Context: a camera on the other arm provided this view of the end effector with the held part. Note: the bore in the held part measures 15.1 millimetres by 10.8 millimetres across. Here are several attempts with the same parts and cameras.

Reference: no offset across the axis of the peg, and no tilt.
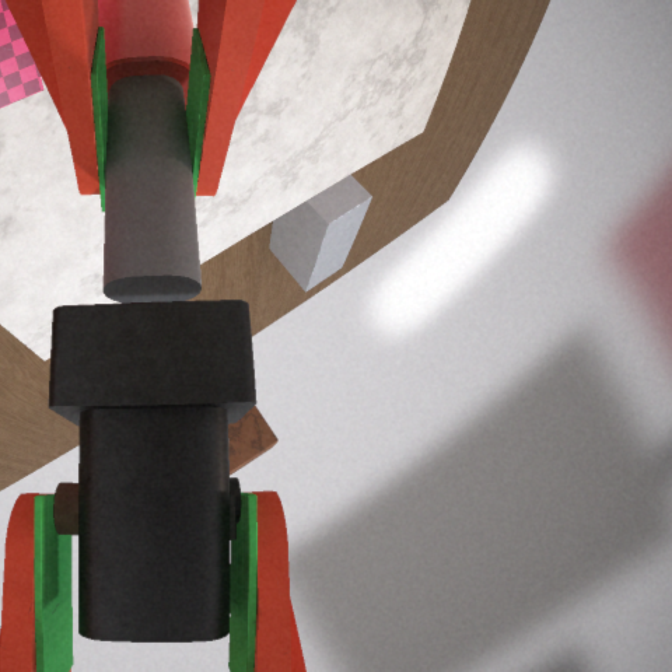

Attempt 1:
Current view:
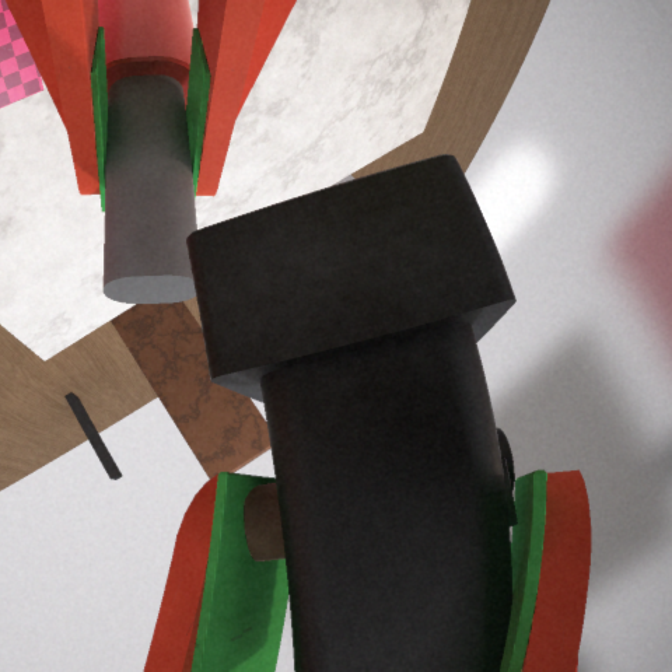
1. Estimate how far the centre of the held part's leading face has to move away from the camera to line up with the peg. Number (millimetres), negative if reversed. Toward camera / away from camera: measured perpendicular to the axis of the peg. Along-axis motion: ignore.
+20
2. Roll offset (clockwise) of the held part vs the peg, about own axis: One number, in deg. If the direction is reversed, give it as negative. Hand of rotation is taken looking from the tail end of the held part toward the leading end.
-24

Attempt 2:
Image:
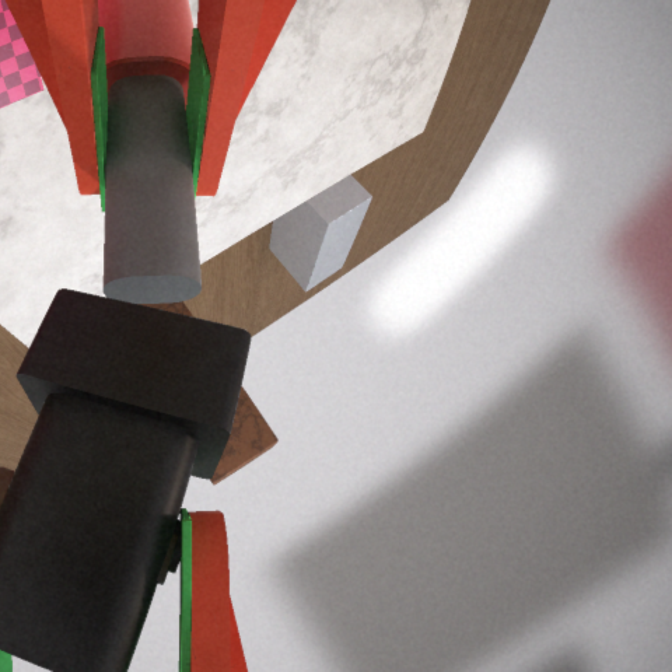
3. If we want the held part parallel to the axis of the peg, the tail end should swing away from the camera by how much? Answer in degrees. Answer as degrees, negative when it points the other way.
+14
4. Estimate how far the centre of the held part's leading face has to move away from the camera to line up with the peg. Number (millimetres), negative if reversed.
+2
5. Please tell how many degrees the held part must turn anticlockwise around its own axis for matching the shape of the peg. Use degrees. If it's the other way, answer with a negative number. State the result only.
0

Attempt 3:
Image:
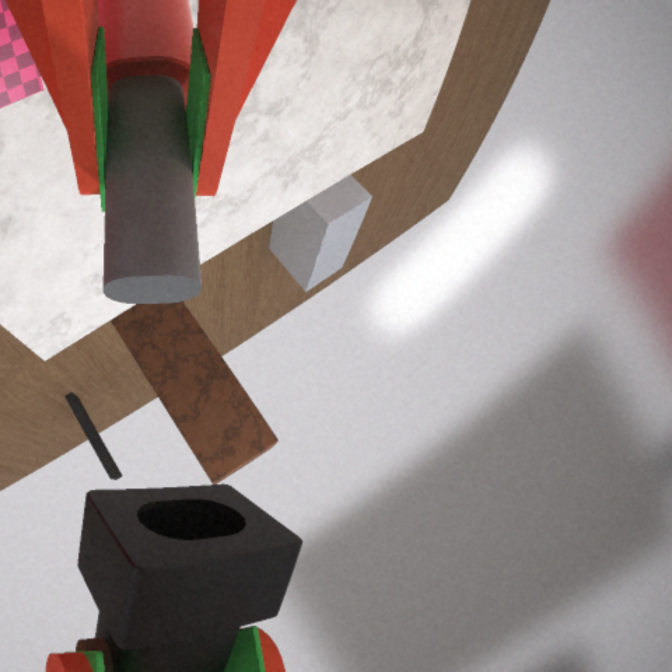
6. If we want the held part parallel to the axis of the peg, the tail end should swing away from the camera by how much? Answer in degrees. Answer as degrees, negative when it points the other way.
-23
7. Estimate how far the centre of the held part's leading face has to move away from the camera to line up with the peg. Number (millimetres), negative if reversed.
-1
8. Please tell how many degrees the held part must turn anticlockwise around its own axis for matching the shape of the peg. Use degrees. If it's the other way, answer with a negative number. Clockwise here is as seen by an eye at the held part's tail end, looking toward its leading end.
+28

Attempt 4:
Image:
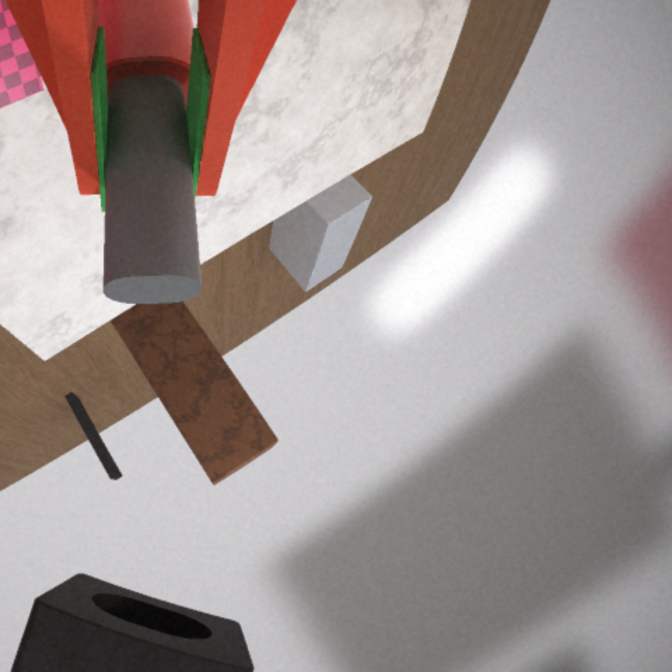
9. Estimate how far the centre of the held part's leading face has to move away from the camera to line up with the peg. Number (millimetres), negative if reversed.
+5
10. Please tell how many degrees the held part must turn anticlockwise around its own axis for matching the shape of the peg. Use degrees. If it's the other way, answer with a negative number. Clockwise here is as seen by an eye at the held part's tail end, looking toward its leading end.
-3

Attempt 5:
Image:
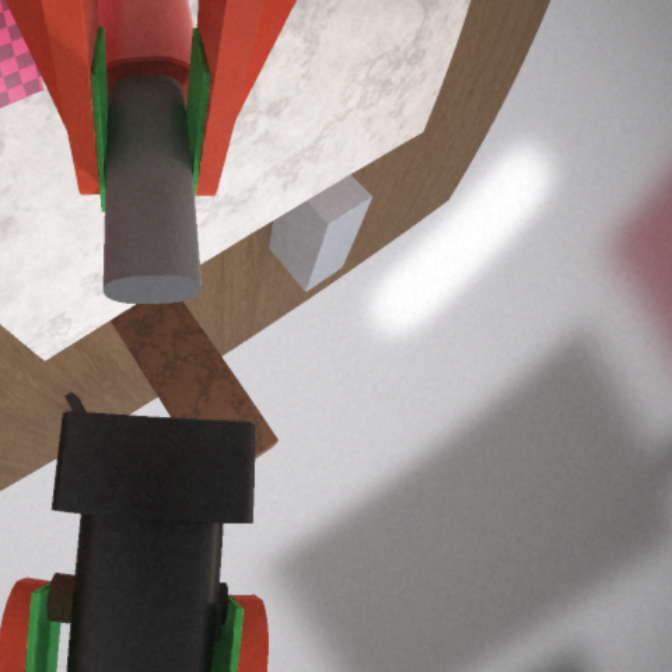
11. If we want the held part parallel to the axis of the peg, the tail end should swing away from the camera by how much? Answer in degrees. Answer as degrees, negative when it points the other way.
+5
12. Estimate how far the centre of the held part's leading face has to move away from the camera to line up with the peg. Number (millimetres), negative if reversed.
-4
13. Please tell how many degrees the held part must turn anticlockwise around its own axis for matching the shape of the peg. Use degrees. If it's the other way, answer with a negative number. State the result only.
+2
